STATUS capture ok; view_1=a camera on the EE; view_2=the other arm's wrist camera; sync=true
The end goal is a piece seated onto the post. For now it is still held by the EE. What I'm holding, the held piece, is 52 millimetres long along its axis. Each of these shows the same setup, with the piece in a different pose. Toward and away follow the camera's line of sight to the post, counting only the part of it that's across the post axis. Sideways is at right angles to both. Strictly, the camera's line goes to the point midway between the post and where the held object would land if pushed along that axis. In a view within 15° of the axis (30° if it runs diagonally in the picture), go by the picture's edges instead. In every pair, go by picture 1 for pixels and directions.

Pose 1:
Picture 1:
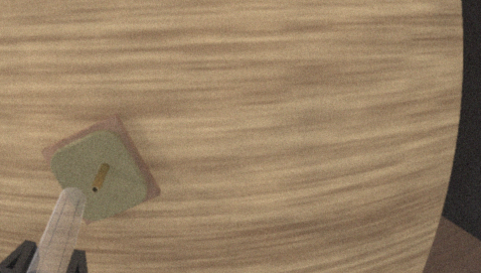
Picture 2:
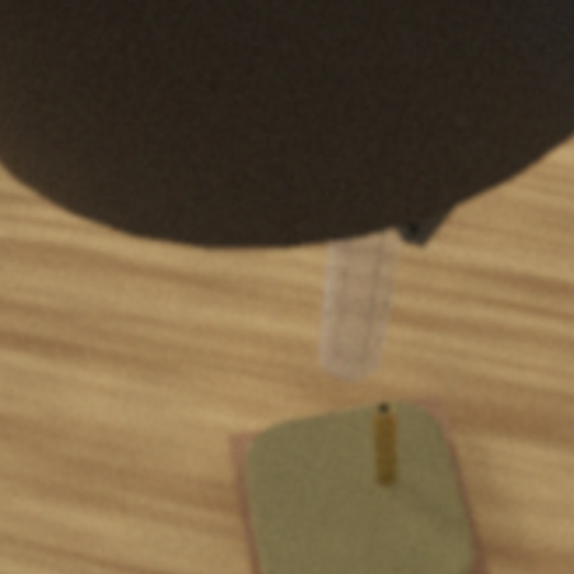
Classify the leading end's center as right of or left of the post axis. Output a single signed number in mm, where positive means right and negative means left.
-6.1
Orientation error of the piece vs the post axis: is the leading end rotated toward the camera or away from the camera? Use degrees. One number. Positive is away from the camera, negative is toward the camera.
4
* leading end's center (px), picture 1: (73, 198)
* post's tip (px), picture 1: (94, 189)

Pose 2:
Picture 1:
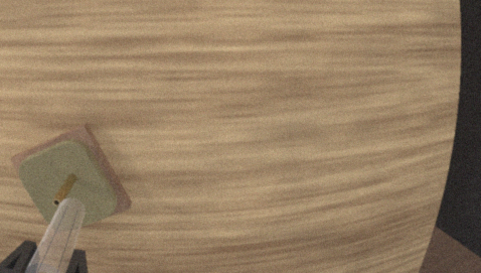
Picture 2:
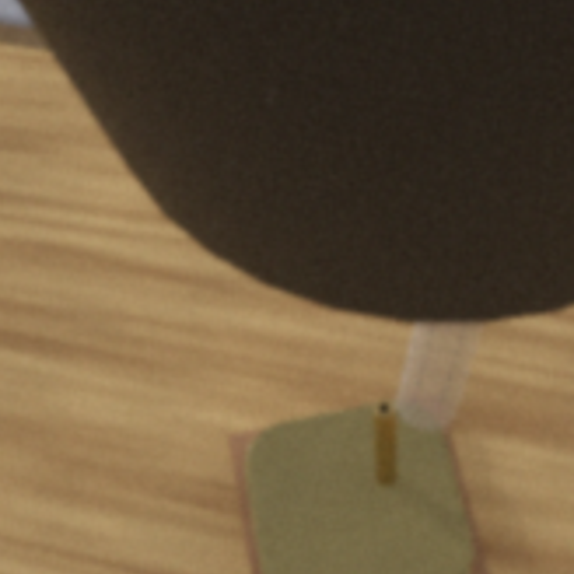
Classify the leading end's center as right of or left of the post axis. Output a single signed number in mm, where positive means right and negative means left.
6.6
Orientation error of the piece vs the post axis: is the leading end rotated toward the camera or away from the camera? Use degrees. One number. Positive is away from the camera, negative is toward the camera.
11
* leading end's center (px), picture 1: (72, 209)
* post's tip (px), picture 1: (56, 202)

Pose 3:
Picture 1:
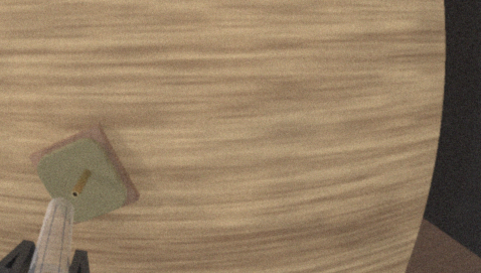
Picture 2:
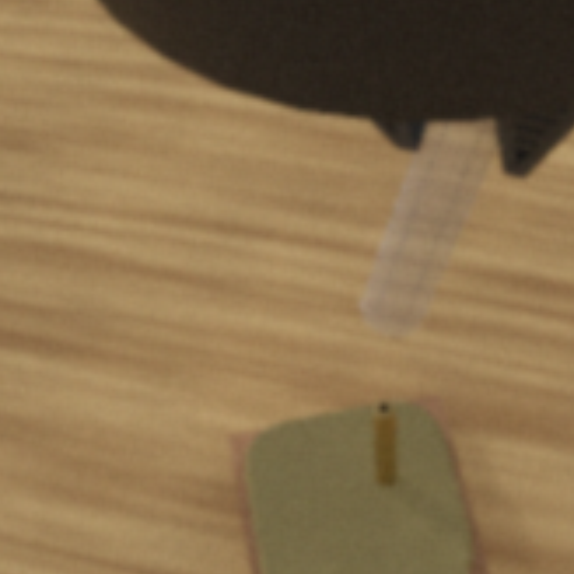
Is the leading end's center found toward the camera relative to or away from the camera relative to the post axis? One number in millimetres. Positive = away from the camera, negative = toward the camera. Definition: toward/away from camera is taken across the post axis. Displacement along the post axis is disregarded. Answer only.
-4.0
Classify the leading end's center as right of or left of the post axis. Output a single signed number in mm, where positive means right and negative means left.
-2.0
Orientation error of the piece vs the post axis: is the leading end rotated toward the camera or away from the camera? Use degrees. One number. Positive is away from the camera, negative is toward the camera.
14
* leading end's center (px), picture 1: (61, 209)
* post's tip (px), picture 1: (75, 194)

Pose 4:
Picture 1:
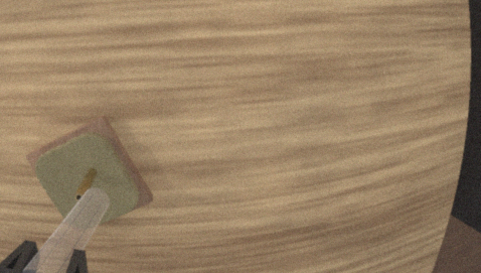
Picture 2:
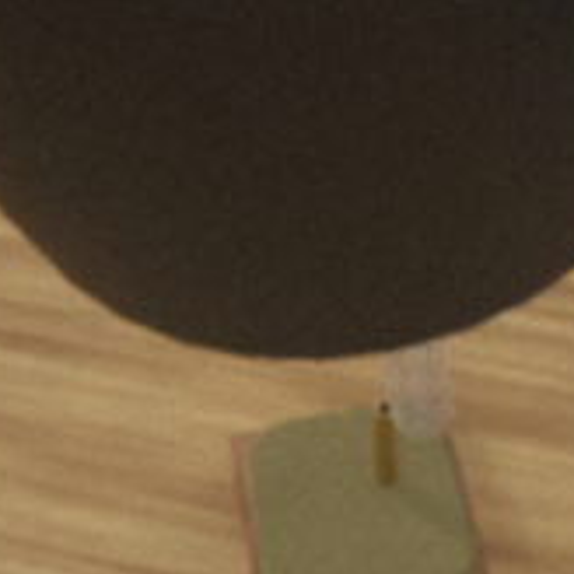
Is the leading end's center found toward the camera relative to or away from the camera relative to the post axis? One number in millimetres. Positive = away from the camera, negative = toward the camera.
-3.1
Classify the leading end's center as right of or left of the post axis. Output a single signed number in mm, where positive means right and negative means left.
6.4
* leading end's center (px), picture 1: (96, 199)
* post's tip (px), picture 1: (79, 197)

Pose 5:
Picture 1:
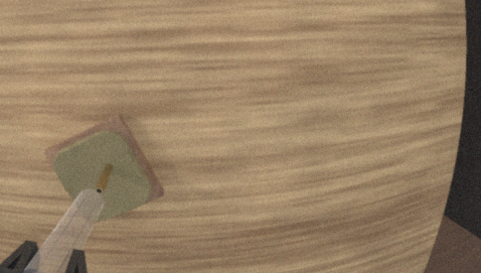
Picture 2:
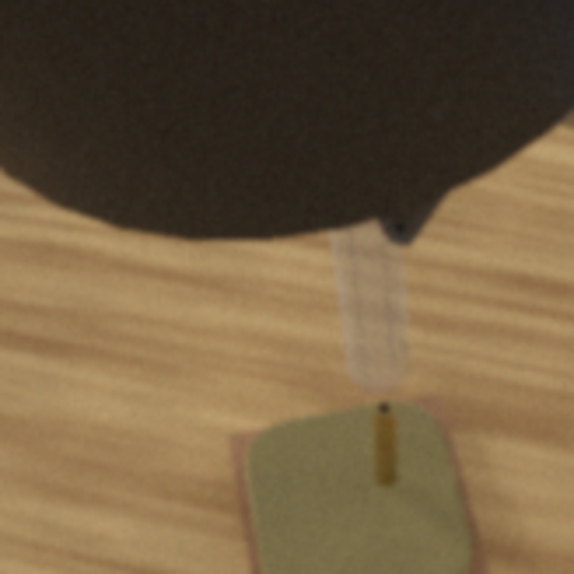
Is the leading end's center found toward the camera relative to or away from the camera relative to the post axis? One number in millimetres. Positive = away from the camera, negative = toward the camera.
-0.7
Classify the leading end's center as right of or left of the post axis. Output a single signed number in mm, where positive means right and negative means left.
-1.4
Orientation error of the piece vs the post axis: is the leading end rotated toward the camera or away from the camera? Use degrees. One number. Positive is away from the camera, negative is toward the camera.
1
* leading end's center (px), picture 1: (91, 200)
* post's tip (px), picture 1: (98, 191)

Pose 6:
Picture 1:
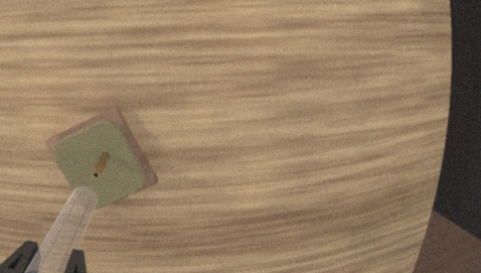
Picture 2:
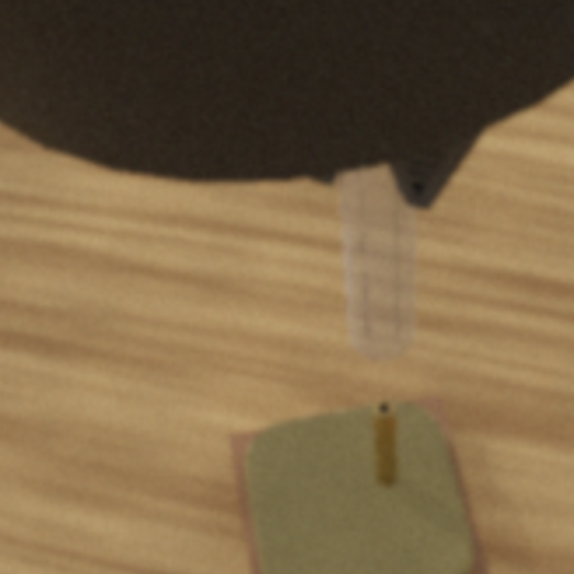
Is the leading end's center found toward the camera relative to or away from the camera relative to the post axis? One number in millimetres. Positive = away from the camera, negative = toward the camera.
0.0
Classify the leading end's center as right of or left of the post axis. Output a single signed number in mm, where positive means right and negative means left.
0.0
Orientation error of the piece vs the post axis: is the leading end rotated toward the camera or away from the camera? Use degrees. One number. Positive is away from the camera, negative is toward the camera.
0
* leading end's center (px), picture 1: (84, 197)
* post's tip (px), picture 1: (95, 175)
